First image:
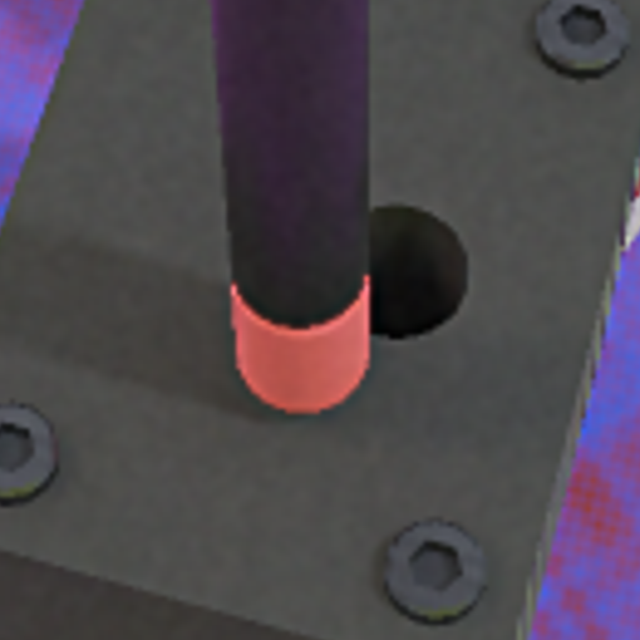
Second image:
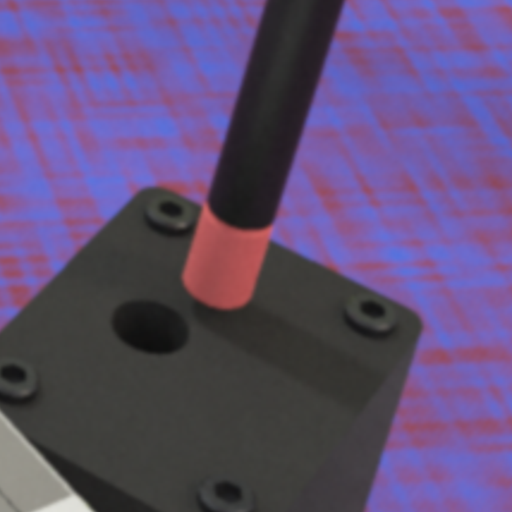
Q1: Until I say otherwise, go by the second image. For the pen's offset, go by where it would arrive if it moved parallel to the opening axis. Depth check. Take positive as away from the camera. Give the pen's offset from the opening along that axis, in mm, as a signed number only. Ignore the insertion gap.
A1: +6.5
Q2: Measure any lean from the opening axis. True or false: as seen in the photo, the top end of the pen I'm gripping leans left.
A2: False
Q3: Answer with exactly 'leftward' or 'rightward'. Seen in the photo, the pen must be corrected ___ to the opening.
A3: leftward
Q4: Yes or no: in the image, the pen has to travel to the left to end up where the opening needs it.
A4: Yes
